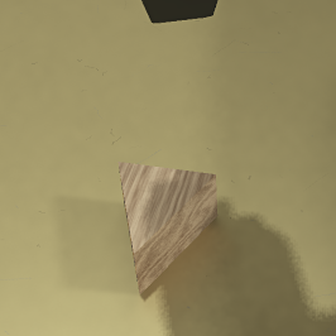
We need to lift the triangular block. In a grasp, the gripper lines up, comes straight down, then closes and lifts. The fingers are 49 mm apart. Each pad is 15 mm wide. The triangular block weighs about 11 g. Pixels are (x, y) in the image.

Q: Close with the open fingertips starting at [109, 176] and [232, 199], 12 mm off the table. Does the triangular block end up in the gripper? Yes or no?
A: Yes
